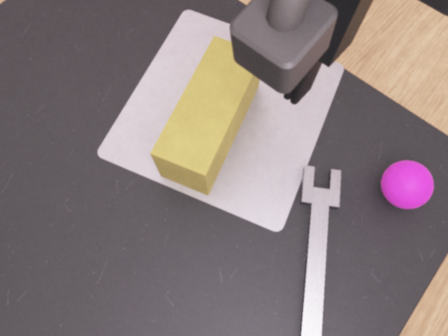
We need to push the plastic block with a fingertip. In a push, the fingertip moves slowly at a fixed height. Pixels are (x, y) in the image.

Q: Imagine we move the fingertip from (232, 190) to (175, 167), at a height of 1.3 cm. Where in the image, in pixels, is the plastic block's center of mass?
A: (211, 115)

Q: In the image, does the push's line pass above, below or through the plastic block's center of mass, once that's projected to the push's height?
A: Below it

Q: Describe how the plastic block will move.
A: It slides, and turns clockwise by about 35° (seen from above).
